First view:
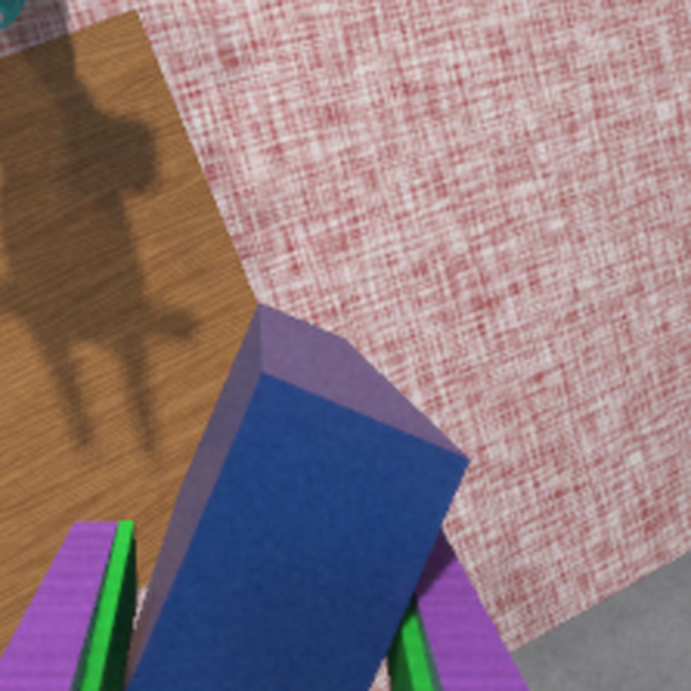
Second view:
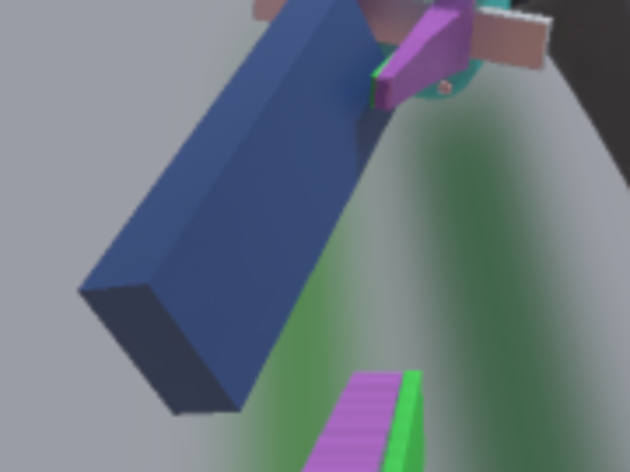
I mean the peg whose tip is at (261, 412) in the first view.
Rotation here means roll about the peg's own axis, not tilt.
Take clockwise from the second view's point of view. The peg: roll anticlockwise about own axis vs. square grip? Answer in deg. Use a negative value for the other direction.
23
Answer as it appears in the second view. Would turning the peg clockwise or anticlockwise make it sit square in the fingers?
clockwise
